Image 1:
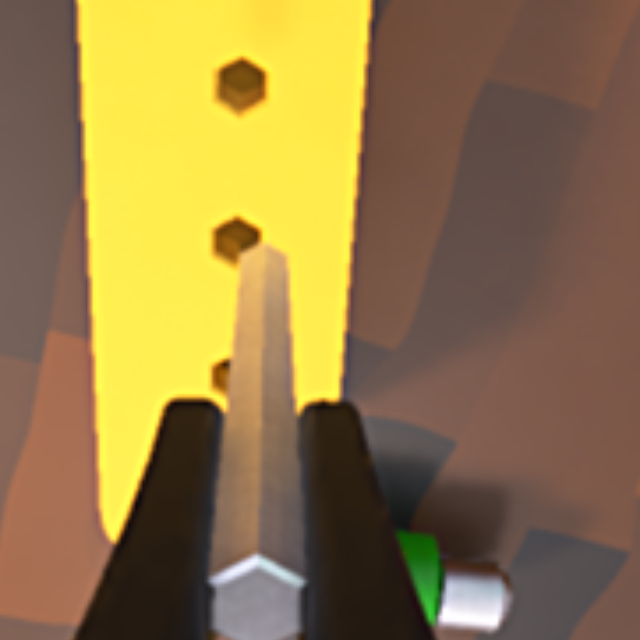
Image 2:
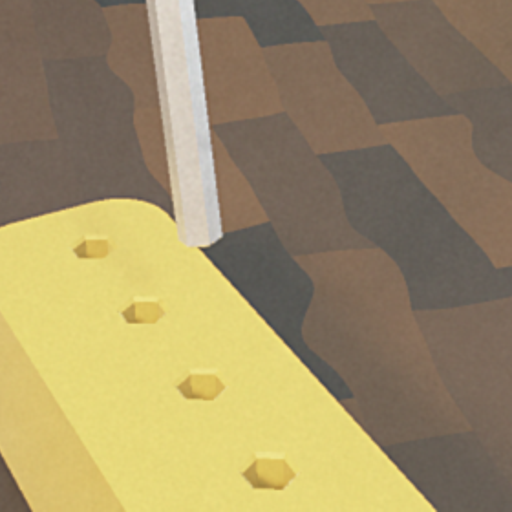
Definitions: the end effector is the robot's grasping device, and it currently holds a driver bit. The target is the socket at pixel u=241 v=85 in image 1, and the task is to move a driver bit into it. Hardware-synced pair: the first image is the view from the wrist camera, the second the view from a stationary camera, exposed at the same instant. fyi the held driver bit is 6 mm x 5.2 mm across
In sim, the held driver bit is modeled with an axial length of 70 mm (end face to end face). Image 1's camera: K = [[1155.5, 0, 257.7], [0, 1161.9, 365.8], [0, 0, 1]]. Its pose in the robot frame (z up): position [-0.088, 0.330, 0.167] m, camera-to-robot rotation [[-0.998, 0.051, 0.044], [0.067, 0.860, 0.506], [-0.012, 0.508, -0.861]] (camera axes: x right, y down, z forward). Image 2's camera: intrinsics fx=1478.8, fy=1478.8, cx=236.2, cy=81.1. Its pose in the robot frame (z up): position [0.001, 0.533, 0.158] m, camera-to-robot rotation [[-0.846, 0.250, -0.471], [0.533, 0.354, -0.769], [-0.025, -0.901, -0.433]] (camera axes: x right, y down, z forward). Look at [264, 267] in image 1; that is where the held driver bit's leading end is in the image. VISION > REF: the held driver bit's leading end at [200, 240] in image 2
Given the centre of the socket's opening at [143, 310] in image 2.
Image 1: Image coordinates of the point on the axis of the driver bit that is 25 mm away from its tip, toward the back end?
[262, 339]

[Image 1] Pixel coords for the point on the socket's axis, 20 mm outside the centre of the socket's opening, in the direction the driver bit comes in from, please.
[236, 144]

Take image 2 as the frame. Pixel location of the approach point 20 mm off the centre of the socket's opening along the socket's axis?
[135, 192]

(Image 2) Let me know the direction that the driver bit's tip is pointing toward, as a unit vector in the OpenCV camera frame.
[0.11, 0.95, 0.27]

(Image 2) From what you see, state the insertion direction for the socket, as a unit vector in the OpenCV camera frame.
[0.03, 0.90, 0.43]

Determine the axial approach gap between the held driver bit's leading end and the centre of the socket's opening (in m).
0.0188

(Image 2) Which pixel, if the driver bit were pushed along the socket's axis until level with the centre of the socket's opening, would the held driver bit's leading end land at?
[205, 354]

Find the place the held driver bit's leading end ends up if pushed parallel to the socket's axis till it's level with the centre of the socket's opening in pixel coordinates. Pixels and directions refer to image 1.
[265, 201]

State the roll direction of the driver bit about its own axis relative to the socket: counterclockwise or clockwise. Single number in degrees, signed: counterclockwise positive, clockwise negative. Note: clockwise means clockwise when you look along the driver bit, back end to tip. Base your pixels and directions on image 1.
+1.0

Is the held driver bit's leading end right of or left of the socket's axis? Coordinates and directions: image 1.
right

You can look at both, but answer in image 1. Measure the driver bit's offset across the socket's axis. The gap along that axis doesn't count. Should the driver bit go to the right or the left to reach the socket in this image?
The left

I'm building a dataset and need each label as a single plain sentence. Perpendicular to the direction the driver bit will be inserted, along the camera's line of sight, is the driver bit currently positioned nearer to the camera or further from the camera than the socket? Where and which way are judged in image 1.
It is positioned further from the camera.

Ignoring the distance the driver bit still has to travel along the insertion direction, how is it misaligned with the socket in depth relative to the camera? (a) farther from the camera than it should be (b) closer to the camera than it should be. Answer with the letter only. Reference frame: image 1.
a

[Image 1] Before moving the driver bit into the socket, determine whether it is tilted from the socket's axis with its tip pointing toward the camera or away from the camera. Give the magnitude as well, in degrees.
10.8° away

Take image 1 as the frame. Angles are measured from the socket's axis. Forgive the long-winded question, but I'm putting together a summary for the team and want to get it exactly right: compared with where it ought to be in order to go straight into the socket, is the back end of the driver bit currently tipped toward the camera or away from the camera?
Toward
